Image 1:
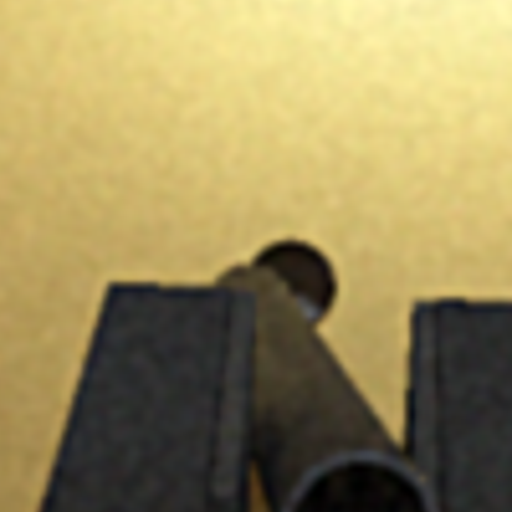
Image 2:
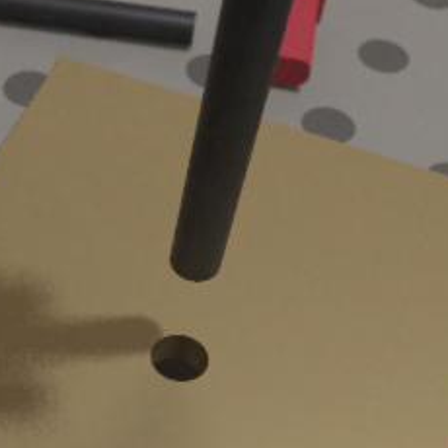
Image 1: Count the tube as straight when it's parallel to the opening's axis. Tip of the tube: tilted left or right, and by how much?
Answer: Left by 6°

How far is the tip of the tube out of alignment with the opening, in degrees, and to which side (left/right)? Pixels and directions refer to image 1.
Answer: 6 degrees, left

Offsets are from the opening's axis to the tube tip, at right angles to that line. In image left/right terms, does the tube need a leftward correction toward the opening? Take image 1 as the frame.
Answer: No
